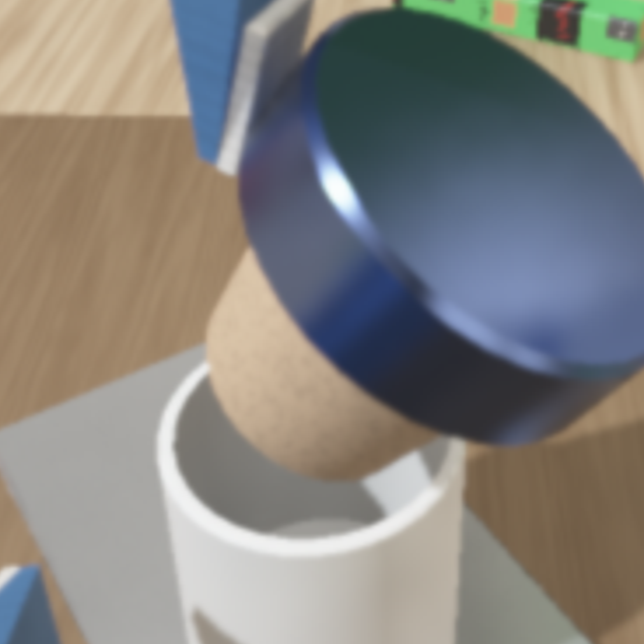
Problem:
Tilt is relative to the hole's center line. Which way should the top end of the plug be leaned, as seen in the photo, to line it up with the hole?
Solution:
Left

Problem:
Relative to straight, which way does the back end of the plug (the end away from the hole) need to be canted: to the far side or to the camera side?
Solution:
Far side

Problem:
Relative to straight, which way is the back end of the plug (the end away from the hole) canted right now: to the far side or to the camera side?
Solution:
Camera side

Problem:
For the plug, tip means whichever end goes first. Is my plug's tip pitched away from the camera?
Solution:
Yes.

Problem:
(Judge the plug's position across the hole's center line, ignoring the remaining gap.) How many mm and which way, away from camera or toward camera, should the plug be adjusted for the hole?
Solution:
0.9 mm toward the camera.
